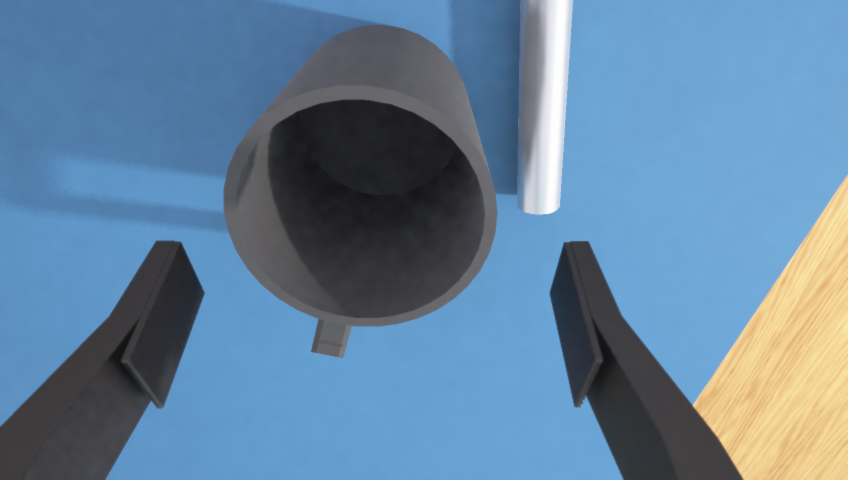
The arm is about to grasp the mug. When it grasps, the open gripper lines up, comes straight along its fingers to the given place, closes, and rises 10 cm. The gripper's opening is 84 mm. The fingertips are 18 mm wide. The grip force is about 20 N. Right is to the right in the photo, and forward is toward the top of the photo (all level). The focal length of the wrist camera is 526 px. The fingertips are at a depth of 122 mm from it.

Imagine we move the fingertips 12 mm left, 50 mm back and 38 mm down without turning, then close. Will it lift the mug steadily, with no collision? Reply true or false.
false

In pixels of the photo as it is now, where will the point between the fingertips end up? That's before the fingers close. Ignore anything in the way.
(356, 328)

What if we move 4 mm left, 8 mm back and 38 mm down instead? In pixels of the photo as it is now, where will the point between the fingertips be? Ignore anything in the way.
(371, 219)

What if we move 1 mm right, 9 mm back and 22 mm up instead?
(373, 364)
